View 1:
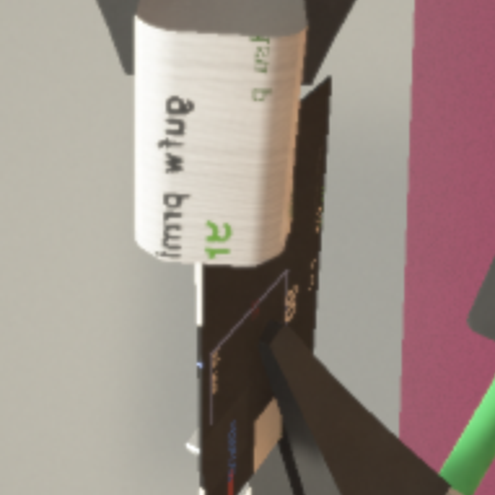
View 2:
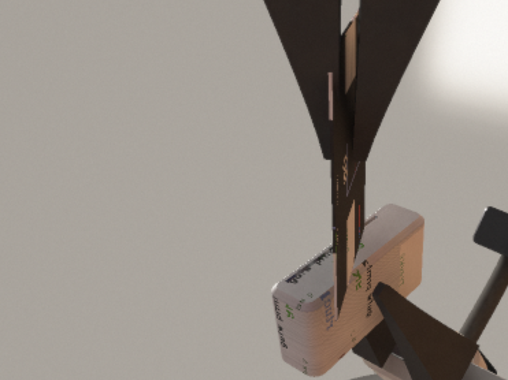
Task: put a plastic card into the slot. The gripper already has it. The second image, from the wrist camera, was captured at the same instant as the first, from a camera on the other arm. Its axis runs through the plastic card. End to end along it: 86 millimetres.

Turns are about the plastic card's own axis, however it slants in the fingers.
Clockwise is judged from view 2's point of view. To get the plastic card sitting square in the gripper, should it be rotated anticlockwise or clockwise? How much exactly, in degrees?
10° anticlockwise
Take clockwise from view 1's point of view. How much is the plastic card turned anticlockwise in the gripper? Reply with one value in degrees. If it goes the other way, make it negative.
+10
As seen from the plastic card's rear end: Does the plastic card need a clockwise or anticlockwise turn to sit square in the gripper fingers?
Anticlockwise
